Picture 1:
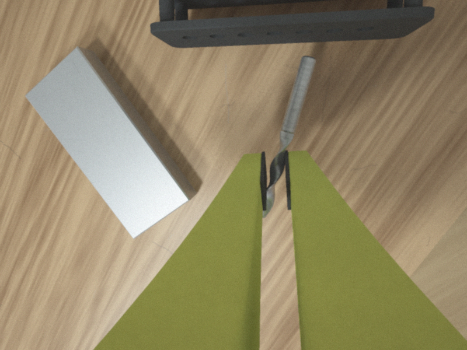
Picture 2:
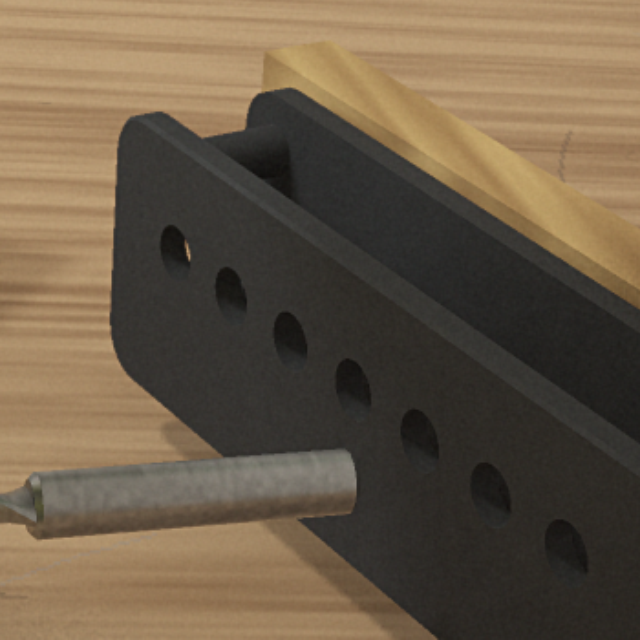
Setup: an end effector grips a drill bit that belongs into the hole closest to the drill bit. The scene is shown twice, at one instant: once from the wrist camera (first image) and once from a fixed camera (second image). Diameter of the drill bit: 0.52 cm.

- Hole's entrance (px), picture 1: [303, 32]
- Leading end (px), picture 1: [309, 57]
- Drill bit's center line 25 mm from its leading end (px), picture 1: [288, 129]
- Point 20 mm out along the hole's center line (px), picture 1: [302, 94]
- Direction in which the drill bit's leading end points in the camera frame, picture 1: [0.25, -0.95, -0.18]
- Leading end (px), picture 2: [351, 480]
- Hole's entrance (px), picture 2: [419, 441]
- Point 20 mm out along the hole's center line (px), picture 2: [209, 500]
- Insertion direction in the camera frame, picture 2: [0.79, -0.16, 0.59]
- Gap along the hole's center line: 8.1 mm
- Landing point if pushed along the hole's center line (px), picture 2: [433, 457]
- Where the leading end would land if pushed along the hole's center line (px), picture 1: [310, 32]
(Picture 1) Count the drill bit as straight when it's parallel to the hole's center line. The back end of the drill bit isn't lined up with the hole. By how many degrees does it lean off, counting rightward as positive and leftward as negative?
-15°
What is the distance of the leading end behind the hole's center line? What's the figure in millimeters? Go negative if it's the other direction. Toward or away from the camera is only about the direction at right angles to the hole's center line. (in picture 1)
0.6
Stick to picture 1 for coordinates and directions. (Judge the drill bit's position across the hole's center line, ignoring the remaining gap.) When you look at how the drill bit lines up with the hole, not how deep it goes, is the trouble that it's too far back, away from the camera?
Yes
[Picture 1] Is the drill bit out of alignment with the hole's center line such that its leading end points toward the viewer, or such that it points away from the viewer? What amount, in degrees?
4 degrees away
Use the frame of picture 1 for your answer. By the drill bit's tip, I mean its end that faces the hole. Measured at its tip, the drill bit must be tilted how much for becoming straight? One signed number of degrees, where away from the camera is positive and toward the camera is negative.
-4°
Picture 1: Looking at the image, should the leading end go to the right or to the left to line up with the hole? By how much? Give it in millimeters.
2.0 mm left
